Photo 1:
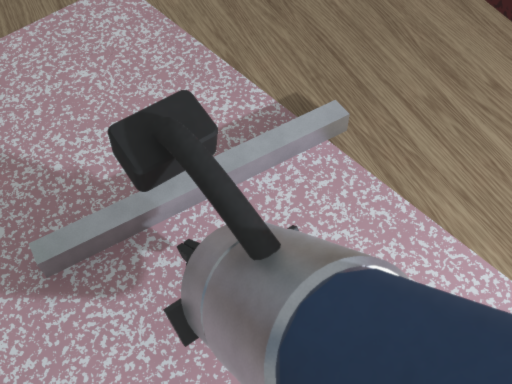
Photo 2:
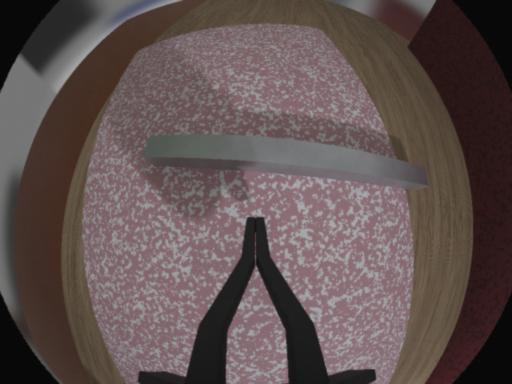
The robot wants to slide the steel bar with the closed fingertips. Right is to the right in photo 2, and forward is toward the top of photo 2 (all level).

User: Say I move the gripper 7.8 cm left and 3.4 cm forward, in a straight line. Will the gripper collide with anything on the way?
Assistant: No.

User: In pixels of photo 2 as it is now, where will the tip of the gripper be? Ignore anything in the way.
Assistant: (154, 175)
